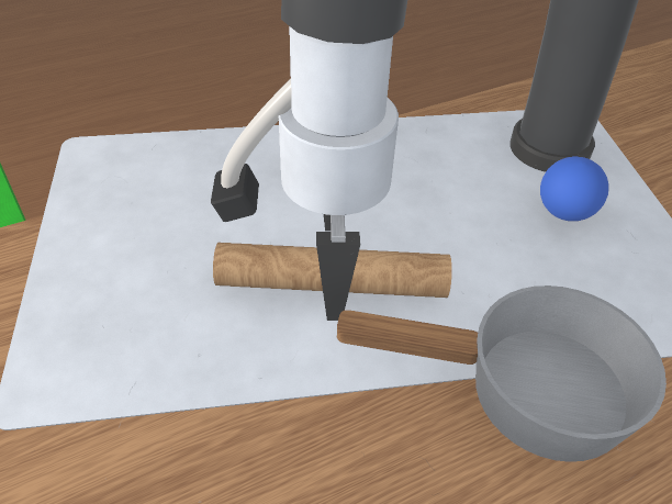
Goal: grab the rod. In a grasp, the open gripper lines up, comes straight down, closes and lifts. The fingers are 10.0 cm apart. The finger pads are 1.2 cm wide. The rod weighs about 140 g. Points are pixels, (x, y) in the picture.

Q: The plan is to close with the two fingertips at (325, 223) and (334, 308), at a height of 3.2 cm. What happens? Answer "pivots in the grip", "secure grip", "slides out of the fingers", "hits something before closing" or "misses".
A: slides out of the fingers
